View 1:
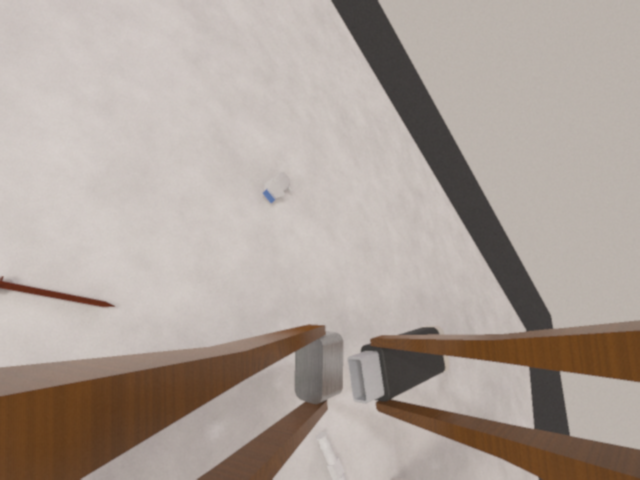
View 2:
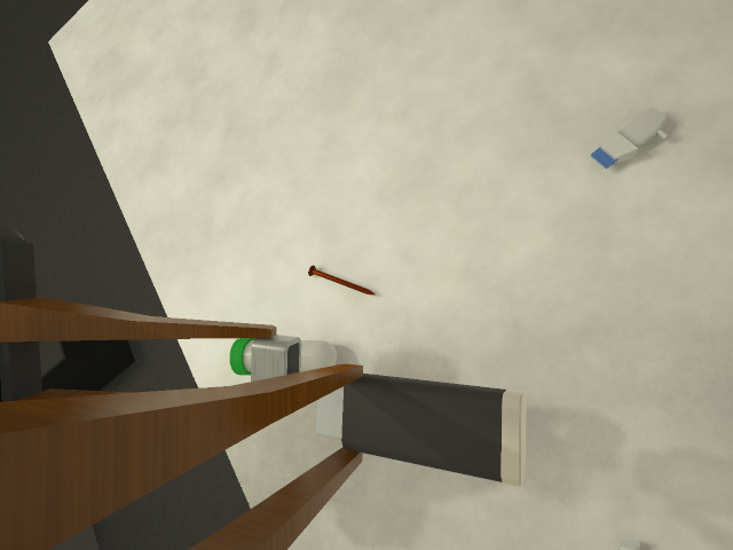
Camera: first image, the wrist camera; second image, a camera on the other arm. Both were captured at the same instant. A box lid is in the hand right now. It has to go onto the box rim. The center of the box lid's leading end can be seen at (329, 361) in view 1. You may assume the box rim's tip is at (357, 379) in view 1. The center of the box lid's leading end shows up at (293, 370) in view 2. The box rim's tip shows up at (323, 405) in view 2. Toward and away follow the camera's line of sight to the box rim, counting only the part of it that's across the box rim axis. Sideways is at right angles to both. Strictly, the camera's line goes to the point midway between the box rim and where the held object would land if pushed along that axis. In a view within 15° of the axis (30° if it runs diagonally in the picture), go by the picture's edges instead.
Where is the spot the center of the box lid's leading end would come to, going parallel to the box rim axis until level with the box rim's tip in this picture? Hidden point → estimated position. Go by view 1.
(352, 354)
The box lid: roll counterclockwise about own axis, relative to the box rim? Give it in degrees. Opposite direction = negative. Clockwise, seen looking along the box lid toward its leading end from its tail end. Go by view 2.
-9
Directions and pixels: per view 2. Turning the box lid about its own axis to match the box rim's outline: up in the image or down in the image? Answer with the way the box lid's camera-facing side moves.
up
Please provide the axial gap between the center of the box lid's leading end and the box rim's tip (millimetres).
16.5
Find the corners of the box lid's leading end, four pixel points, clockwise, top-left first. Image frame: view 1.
(317, 329), (344, 333), (343, 396), (316, 389)
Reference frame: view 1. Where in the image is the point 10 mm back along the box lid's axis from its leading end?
(316, 365)
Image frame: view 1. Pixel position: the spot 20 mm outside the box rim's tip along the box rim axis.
(328, 391)
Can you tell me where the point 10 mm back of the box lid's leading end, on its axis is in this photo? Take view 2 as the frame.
(272, 367)
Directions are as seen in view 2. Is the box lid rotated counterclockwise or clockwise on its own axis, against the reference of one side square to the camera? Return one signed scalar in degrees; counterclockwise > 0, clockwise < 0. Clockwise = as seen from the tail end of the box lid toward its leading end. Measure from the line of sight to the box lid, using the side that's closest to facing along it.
-19
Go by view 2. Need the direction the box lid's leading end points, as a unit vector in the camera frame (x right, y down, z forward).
[0.95, 0.06, -0.30]
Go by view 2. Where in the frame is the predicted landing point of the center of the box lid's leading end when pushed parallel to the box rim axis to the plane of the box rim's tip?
(325, 374)
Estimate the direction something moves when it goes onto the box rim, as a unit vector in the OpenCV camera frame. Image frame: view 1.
[0.72, 0.00, 0.69]
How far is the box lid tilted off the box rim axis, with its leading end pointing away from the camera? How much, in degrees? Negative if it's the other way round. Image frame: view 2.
+10
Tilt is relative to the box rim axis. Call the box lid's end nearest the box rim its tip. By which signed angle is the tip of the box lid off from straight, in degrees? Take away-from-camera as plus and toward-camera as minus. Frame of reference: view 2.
+10°
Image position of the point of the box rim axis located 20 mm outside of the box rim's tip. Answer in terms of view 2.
(284, 398)
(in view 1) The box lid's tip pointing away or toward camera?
away
